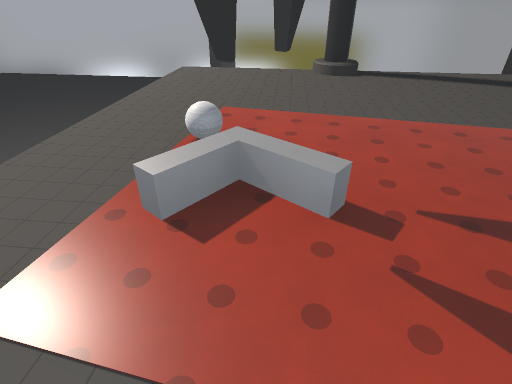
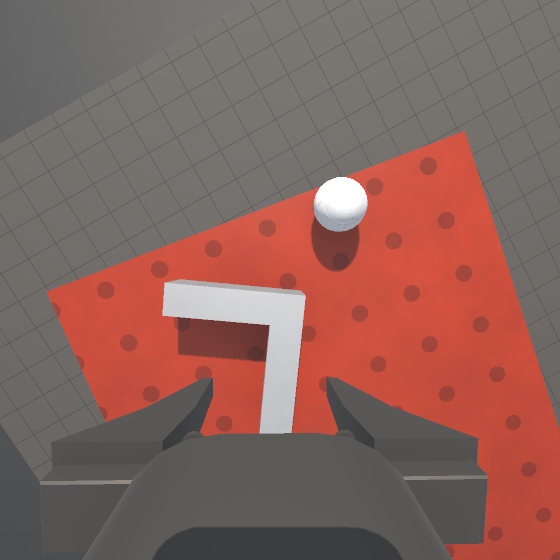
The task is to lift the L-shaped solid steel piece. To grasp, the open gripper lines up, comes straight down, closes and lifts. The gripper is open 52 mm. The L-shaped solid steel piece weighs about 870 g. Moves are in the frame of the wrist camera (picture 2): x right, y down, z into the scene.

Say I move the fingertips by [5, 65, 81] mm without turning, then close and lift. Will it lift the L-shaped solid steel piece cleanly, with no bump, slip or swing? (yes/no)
no
